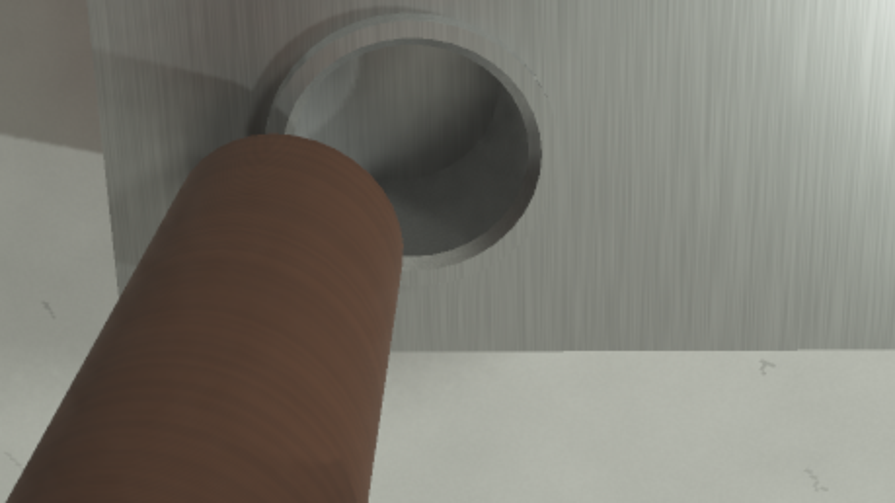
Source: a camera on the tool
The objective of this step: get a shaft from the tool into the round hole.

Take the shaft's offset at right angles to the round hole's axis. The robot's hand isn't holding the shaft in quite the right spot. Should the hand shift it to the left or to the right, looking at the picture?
It should shift it to the right.
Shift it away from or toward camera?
Toward
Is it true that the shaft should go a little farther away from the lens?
No
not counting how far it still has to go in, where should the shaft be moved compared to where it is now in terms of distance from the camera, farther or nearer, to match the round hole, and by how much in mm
nearer, 7 mm
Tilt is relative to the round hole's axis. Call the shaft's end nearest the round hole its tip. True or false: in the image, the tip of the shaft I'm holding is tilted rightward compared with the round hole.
True
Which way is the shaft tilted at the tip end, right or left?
Right
